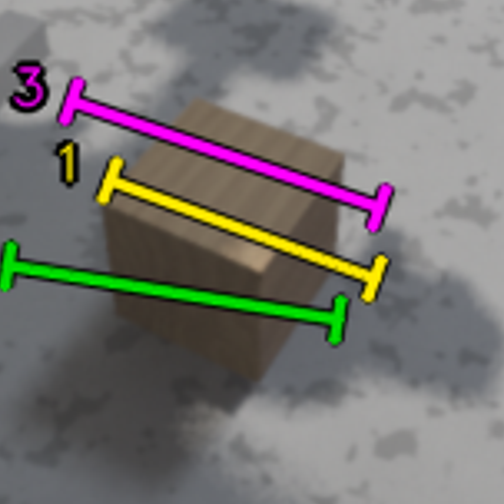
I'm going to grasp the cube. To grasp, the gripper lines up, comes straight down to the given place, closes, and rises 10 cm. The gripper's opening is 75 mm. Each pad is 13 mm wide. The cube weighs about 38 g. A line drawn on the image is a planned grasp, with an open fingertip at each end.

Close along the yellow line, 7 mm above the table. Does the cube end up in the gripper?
Yes.
